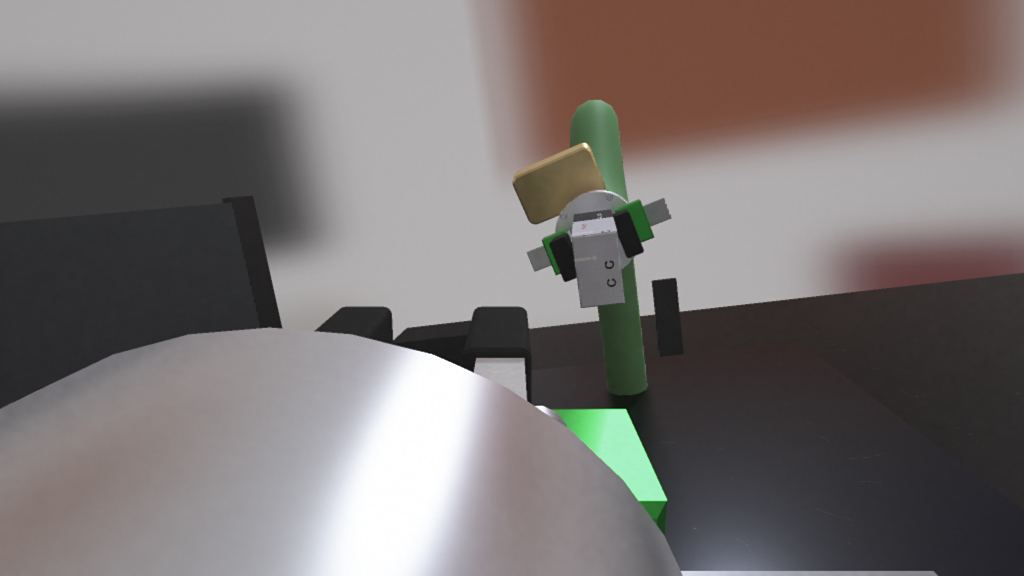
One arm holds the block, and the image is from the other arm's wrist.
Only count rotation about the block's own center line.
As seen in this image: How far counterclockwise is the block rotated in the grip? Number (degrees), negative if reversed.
-15

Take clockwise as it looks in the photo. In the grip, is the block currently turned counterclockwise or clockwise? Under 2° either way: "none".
clockwise

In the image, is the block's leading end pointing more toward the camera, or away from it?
toward

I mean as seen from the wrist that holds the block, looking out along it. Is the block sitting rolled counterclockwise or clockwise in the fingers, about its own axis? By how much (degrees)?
15° counterclockwise

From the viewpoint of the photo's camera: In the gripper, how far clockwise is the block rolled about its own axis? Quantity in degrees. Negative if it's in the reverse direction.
15
